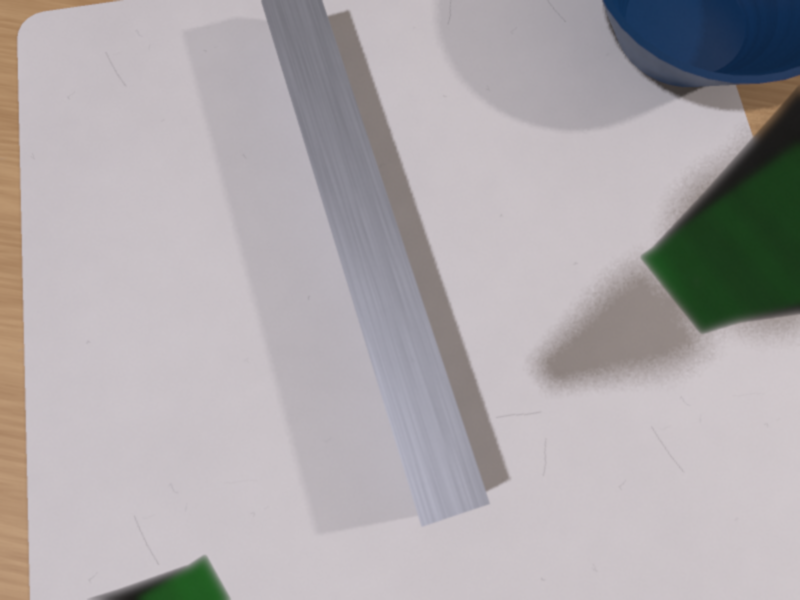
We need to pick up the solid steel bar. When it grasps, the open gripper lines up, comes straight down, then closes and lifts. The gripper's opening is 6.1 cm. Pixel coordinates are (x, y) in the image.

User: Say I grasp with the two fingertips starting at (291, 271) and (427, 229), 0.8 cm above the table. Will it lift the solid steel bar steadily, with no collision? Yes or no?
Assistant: Yes
